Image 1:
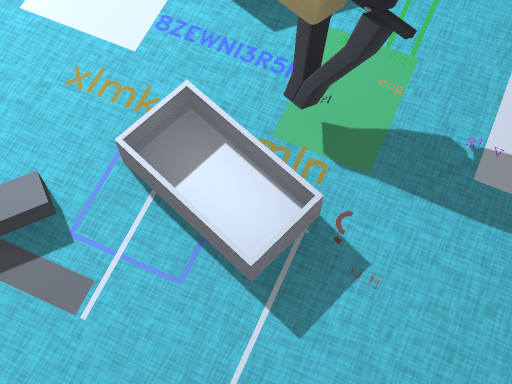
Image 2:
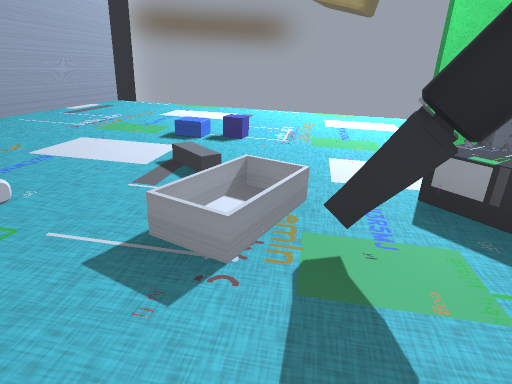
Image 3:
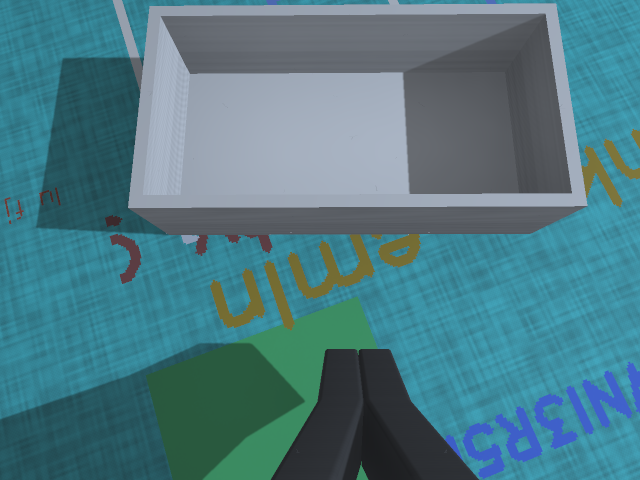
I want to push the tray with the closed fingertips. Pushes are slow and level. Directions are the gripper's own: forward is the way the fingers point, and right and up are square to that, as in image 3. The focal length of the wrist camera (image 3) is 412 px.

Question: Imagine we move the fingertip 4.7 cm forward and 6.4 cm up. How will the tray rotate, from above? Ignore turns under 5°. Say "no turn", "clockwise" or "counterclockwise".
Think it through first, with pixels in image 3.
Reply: The push goes from (356, 381) to (352, 131).
In image 3, it goes mostly up.
The center of mass is at (350, 132). Projected to the push's height, it's at (352, 114).
The push's line passes through the center of mass.
Pushing up, through the center of mass, slides it with almost no turn.
Answer: no turn

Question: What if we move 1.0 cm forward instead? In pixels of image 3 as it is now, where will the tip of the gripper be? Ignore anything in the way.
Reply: (354, 358)
